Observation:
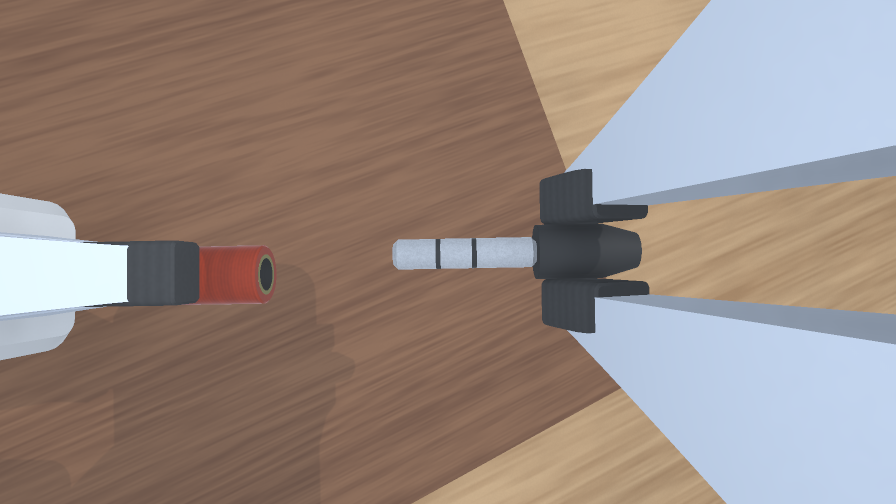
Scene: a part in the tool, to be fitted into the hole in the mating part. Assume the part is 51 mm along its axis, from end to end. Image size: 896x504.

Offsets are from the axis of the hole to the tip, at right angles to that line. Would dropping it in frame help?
Yes
